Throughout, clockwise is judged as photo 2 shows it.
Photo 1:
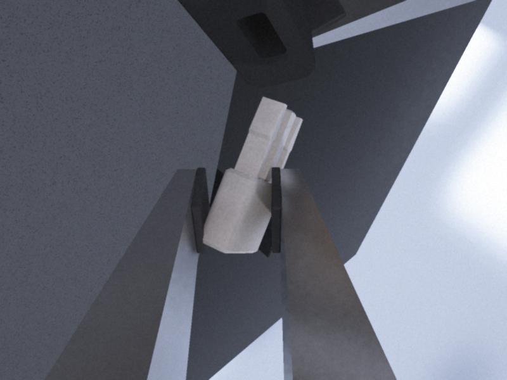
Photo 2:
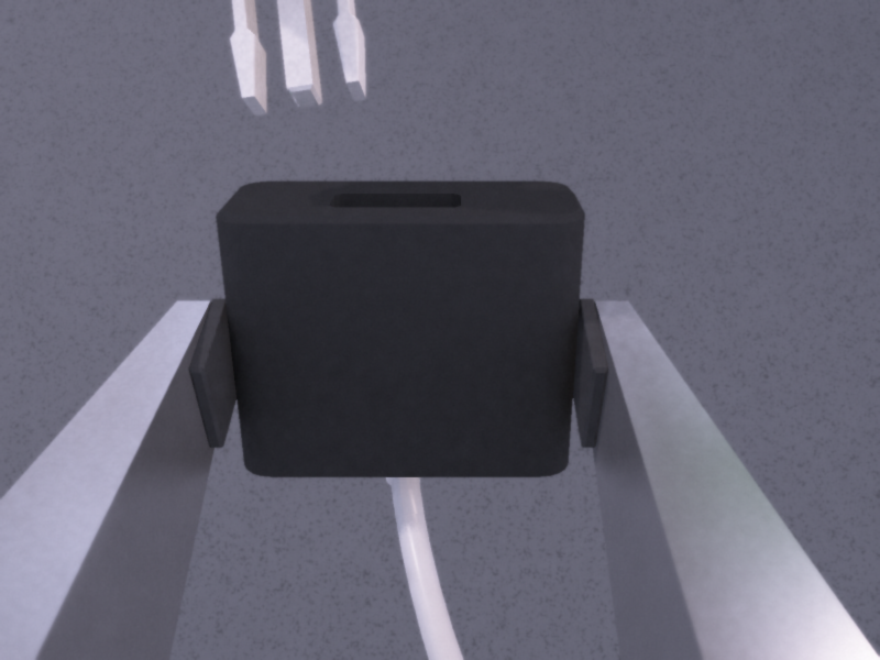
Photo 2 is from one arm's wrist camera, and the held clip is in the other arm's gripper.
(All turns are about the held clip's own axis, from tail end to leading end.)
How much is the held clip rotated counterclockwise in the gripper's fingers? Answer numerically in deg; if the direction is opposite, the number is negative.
-22
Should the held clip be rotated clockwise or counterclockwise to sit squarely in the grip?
counterclockwise
